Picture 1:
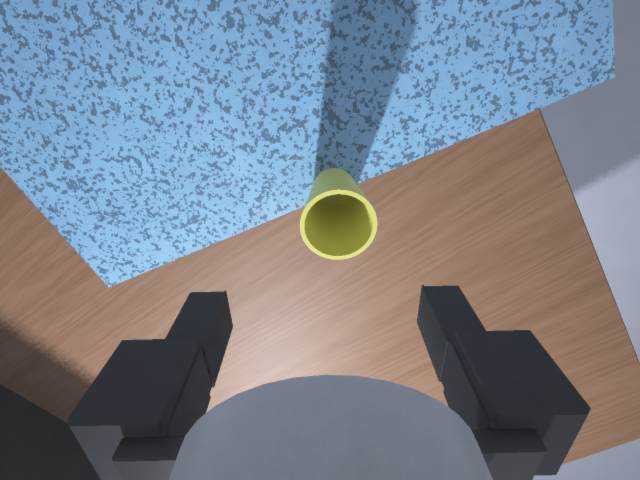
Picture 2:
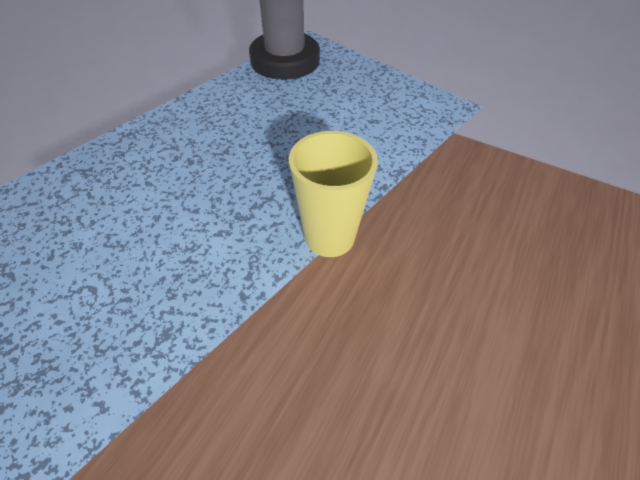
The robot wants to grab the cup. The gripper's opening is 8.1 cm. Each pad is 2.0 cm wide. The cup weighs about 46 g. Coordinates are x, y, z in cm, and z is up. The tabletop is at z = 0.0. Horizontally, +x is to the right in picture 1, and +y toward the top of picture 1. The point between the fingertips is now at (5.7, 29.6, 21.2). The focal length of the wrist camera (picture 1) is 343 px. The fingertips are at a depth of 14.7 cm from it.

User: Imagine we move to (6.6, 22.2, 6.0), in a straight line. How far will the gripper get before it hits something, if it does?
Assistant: All the way
